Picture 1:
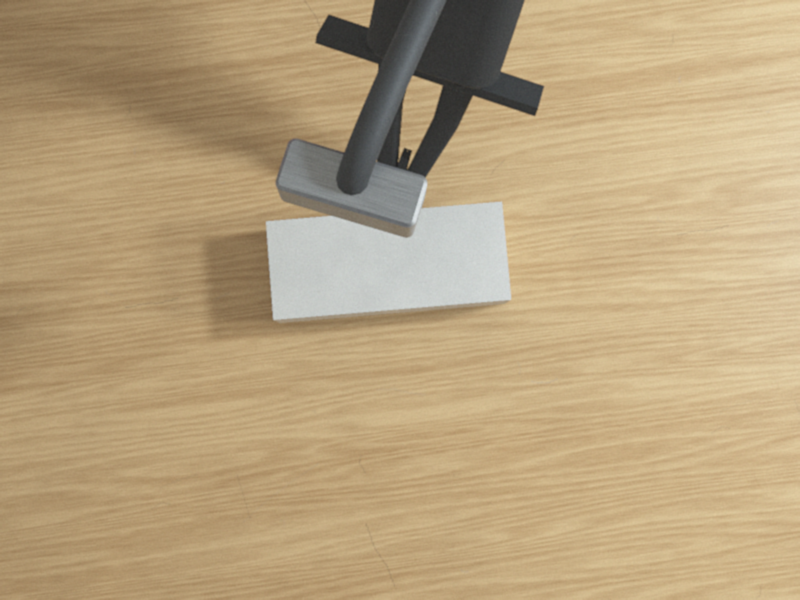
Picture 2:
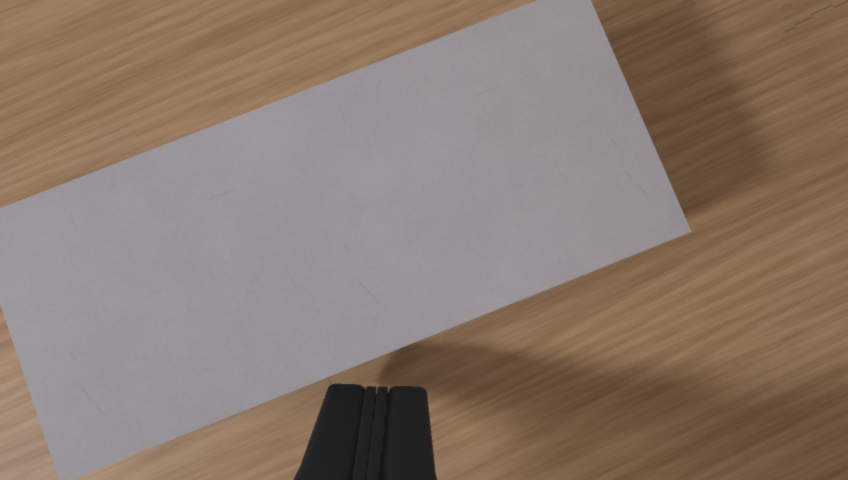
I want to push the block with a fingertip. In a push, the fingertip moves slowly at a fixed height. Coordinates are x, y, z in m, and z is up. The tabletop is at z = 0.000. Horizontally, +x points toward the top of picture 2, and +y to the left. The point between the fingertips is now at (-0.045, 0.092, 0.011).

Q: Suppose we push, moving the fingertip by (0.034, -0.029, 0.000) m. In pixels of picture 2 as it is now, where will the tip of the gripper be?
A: (505, 246)

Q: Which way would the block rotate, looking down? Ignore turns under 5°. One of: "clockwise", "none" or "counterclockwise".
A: counterclockwise
